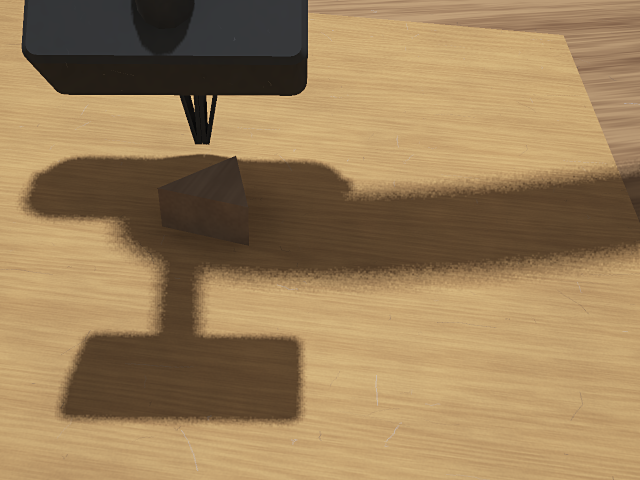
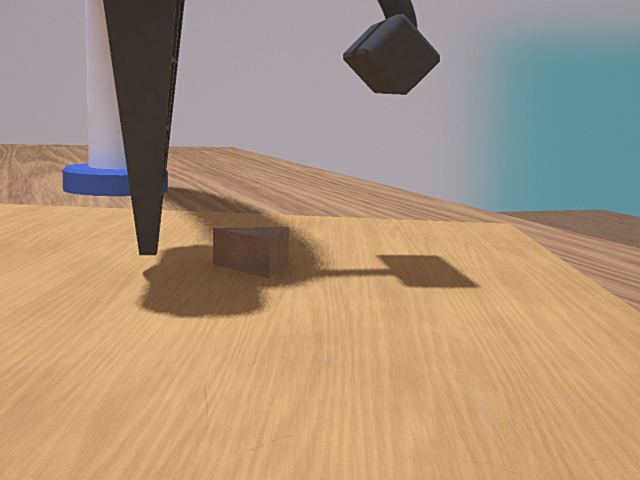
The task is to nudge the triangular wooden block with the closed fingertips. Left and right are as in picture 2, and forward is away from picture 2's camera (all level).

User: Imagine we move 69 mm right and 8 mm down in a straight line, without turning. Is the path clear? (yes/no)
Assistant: no
